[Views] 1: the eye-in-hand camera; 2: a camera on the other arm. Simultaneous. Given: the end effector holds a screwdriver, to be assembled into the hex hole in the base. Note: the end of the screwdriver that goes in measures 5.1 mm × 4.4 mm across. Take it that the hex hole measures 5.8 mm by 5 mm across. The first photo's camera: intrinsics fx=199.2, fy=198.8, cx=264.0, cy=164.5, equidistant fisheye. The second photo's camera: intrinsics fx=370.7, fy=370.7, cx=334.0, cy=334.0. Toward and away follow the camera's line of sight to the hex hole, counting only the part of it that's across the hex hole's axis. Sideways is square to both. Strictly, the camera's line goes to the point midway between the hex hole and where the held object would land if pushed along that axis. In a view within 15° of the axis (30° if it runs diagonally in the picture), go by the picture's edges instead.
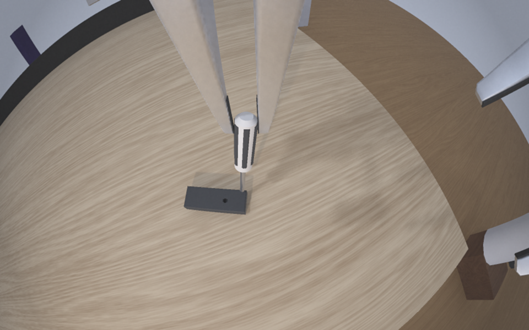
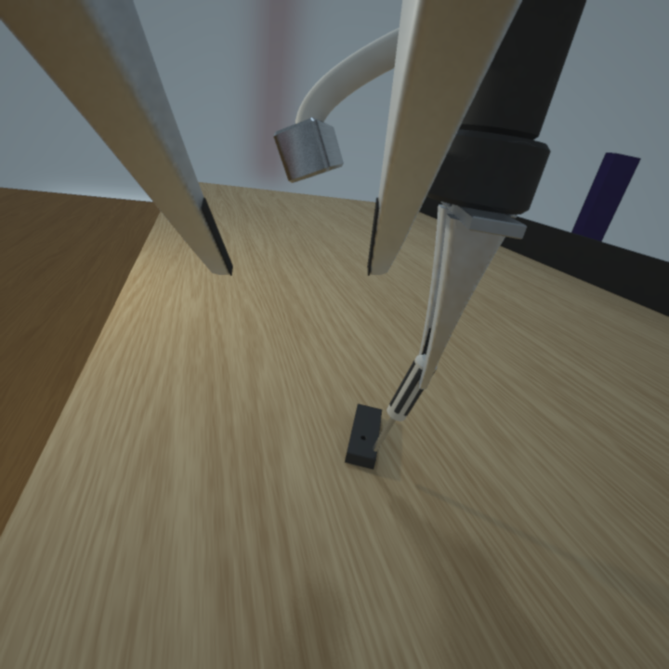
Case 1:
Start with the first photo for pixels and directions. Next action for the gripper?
Tilt the screwdriver's rear end 11 degrees left and 6 degrees closer to the camera, pivoting on its tip. Roll it 3 degrees clockwise, as seen from its rear end. Shift the screwdriver 21.8 mm left. Then slide it straight in.
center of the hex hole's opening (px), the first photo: [225, 200]
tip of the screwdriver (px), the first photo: [242, 190]
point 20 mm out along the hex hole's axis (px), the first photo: [221, 195]
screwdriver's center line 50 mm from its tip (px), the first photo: [243, 162]
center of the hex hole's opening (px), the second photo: [363, 437]
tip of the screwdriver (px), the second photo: [375, 449]
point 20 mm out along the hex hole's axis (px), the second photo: [367, 420]
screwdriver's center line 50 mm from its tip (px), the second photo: [398, 410]
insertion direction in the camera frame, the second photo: [-0.14, 0.88, 0.45]
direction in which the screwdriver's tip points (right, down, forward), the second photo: [-0.30, 0.78, 0.56]
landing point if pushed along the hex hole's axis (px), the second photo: [373, 455]
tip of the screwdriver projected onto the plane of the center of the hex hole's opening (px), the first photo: [242, 192]

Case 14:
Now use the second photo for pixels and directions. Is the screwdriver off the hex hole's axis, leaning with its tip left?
yes

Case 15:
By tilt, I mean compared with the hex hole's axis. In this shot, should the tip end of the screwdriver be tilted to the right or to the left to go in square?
It should be tilted to the right.
